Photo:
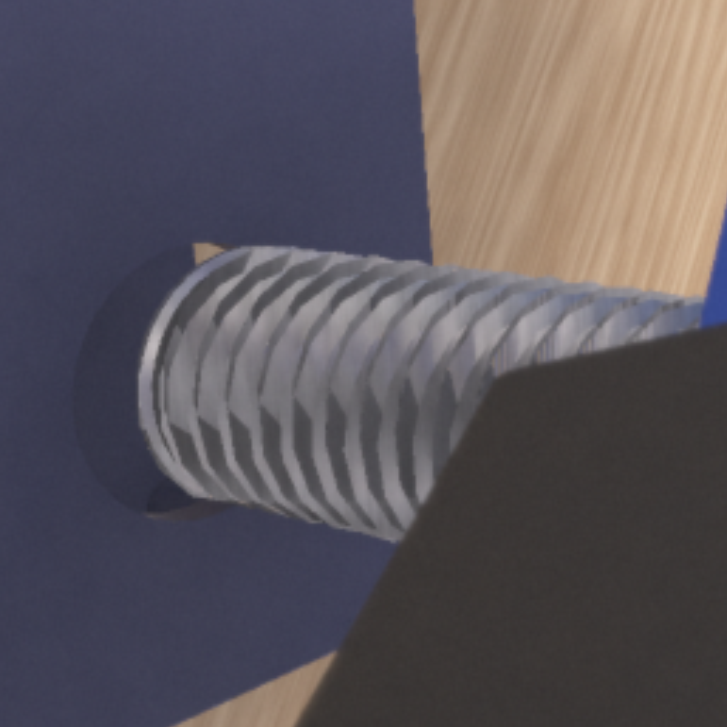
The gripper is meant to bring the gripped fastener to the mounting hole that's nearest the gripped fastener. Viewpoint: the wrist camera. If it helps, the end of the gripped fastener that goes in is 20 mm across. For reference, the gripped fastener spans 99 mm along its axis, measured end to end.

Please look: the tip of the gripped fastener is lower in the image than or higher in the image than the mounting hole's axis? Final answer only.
Higher
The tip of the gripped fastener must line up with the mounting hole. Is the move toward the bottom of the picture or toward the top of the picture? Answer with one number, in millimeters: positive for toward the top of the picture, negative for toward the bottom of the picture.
-1.3
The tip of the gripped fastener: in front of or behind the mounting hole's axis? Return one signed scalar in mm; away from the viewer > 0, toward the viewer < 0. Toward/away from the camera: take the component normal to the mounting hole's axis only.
2.1
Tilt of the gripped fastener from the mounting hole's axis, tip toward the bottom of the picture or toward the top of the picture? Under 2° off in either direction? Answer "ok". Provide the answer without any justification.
ok
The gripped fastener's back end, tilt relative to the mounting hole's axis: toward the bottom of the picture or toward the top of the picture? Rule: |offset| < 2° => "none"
none
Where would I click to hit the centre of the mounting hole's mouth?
(201, 381)
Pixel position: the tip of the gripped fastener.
(244, 371)
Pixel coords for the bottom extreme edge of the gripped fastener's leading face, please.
(216, 490)
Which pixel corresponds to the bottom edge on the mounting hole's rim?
(169, 520)
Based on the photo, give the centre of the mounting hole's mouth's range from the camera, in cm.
14.7 cm
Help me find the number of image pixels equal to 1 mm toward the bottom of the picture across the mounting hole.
13.6
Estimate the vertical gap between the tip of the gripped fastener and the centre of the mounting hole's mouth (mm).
1.7 mm
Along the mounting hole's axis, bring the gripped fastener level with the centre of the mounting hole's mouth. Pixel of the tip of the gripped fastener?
(229, 368)
